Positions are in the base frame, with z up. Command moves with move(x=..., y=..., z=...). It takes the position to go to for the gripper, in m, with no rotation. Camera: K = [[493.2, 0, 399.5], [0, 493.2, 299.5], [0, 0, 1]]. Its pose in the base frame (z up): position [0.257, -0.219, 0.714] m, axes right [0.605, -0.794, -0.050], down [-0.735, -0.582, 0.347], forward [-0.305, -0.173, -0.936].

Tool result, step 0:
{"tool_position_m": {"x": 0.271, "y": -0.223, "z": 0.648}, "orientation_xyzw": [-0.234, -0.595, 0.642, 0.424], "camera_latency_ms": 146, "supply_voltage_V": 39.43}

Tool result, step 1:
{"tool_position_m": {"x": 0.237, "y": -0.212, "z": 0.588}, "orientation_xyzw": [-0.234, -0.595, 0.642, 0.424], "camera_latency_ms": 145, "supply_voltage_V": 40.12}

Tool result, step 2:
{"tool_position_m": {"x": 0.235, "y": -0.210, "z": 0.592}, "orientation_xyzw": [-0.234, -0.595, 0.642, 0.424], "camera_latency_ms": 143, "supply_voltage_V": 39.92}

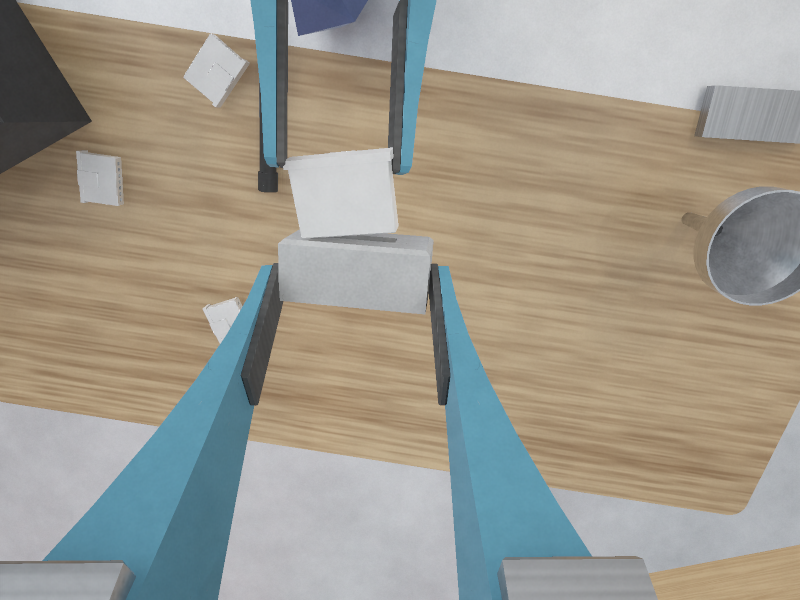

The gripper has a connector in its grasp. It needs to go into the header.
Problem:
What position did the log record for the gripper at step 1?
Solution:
{"x": 0.237, "y": -0.212, "z": 0.588}

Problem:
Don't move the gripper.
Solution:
move(x=0.235, y=-0.210, z=0.592)
